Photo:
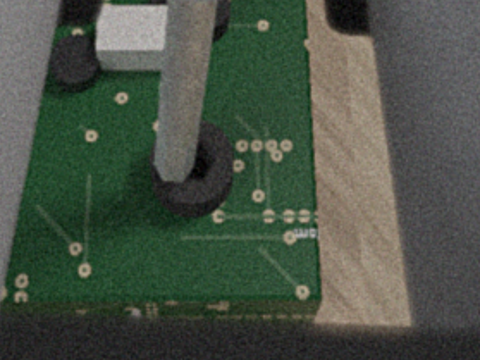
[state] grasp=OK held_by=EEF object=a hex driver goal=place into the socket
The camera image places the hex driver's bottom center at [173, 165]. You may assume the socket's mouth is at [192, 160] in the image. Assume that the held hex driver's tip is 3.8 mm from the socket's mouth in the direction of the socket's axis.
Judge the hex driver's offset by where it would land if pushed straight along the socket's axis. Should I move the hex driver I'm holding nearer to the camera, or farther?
I should move it farther.

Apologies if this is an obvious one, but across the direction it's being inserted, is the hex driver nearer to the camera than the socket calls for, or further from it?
nearer

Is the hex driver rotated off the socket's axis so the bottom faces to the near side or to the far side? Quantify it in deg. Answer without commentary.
Near side, 6 degrees

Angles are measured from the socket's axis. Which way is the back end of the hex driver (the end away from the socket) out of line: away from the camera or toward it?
Away from the camera

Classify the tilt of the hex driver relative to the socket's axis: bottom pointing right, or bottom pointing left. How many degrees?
Left, 4 degrees

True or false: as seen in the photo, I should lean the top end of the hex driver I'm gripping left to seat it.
True
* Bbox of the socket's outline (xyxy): [172, 142, 211, 178]
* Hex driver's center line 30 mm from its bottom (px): [187, 42]
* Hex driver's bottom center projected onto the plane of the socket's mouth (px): [174, 174]
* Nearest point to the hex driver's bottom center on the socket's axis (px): [192, 150]
